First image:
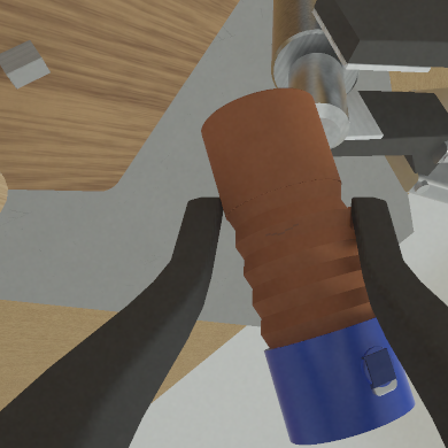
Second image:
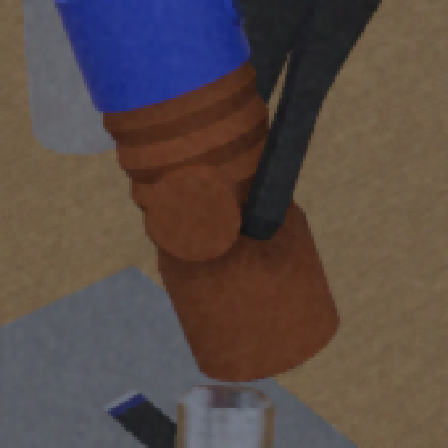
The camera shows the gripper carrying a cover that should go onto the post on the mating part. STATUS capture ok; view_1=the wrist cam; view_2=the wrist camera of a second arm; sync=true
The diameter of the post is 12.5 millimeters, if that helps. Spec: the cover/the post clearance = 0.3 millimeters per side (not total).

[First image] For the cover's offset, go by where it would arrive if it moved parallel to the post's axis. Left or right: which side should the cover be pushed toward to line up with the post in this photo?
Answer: right
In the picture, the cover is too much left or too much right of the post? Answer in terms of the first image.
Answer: Too much left
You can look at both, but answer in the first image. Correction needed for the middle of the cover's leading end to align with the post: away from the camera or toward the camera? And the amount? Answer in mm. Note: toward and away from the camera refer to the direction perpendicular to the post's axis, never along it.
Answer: 9.1 mm away
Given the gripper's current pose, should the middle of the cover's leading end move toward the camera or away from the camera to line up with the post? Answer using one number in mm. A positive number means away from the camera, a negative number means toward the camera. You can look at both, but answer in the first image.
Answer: 9.1
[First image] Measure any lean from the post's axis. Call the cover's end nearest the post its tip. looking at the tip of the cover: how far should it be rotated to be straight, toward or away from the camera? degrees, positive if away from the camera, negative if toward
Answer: +29°
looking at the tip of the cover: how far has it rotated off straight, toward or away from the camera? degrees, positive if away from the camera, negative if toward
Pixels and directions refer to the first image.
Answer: -29°
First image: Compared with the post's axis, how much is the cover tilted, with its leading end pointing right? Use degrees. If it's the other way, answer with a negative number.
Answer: -17
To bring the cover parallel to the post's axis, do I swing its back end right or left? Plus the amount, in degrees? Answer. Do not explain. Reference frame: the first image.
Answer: 17° left
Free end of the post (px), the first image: (319, 134)
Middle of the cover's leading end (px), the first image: (257, 117)
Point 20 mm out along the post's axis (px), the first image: (323, 209)
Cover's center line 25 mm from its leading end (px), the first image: (298, 248)
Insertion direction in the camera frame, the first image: [0.00, -0.78, 0.63]
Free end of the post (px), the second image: (227, 388)
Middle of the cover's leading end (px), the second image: (268, 341)
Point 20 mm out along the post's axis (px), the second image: (235, 231)
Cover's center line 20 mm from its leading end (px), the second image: (221, 215)
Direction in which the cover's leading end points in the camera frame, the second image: [0.29, 0.87, 0.40]
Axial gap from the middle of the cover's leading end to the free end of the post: 5.8 mm
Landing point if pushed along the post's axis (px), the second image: (266, 382)
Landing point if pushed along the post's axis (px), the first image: (258, 97)
